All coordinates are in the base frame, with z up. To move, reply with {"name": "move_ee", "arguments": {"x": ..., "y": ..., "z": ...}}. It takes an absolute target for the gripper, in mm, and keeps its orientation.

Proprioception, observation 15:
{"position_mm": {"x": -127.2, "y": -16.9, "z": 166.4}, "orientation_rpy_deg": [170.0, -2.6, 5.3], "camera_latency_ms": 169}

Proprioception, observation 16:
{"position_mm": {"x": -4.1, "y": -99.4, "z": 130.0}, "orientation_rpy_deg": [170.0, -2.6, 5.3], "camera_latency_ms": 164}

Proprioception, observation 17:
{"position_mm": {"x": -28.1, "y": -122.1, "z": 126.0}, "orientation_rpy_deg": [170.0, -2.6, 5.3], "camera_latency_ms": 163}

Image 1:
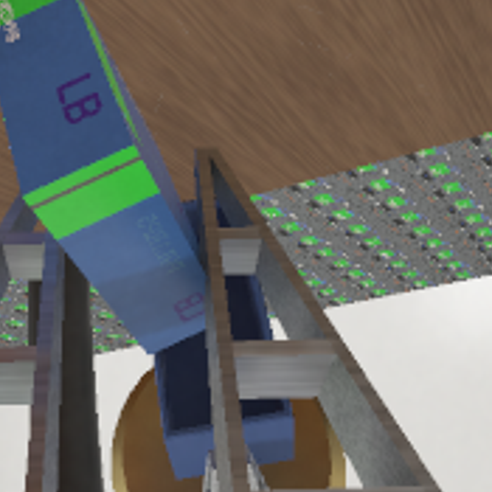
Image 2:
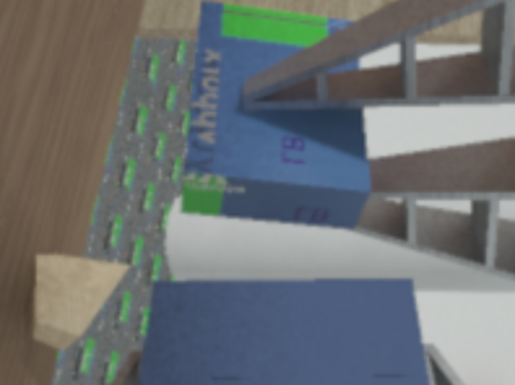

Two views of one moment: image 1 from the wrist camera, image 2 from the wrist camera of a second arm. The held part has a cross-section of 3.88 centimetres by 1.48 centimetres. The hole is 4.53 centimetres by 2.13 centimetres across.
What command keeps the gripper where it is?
{"name": "move_ee", "arguments": {"x": -28.1, "y": -122.1, "z": 126.0}}
